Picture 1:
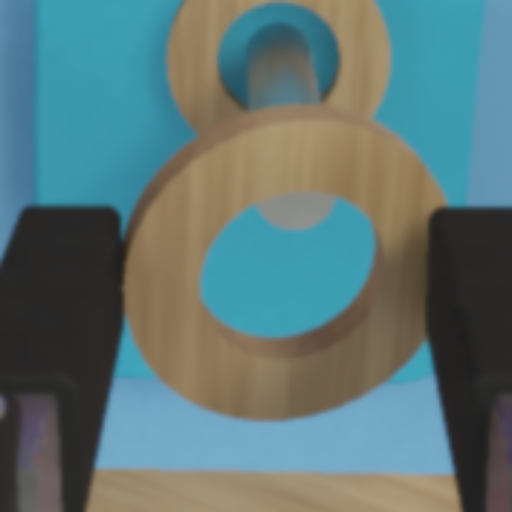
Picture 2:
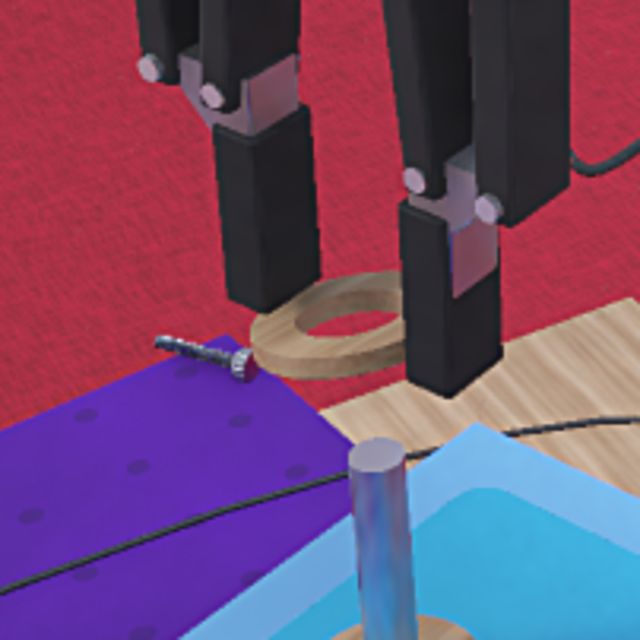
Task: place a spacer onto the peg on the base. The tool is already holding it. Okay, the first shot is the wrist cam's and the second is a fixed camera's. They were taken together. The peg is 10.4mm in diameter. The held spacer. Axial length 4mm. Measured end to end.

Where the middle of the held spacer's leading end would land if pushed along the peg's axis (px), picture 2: [366, 476]
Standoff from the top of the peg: 31.0 mm
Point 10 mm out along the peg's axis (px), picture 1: [299, 224]

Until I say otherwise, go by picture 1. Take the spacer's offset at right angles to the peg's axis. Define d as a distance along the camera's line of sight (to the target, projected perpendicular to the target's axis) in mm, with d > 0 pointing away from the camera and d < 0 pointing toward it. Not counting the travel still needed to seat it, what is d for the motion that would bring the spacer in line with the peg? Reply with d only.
5.9

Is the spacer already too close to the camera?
Yes
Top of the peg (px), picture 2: [376, 454]

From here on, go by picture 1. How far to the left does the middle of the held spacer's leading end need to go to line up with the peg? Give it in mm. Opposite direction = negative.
-2.0

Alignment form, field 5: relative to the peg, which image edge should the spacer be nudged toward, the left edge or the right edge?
Right edge
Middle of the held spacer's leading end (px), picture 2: [354, 335]
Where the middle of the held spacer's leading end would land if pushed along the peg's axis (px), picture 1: [274, 149]
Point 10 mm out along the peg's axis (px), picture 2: [372, 410]

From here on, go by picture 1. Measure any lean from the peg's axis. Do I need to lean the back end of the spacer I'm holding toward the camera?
Yes.

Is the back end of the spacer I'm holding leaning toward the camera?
No.

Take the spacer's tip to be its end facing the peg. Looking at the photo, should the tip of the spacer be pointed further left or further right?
It should be pointed further right.

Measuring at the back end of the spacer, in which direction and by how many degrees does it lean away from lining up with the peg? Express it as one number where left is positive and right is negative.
-10°
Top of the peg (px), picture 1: [295, 192]
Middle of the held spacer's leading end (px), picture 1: [284, 256]

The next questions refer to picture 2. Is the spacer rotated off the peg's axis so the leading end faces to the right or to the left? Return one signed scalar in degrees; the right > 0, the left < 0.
4

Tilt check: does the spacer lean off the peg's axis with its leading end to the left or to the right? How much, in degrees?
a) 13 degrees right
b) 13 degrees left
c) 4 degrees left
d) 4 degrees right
d
